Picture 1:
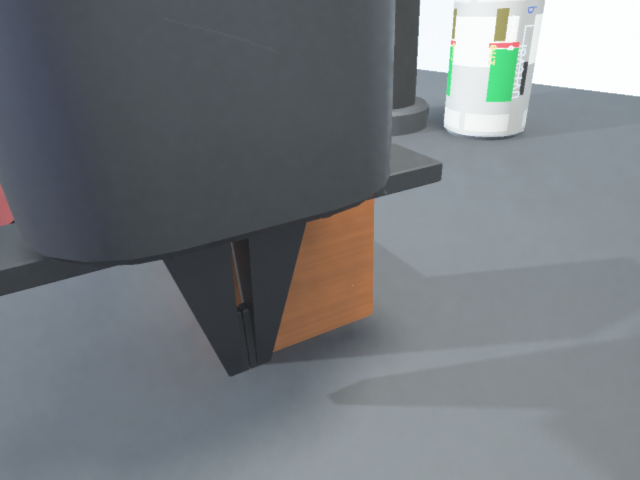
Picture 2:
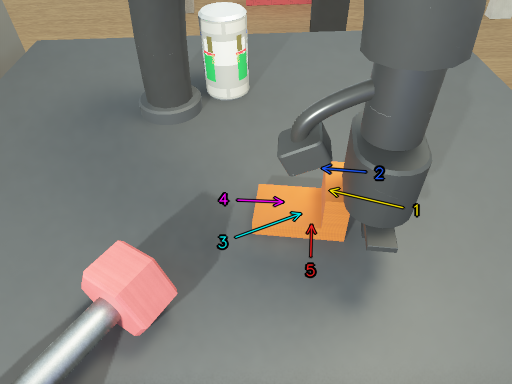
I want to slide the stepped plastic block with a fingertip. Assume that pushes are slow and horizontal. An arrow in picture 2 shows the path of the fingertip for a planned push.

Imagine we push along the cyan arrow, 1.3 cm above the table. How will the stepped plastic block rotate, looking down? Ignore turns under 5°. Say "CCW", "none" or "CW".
CW
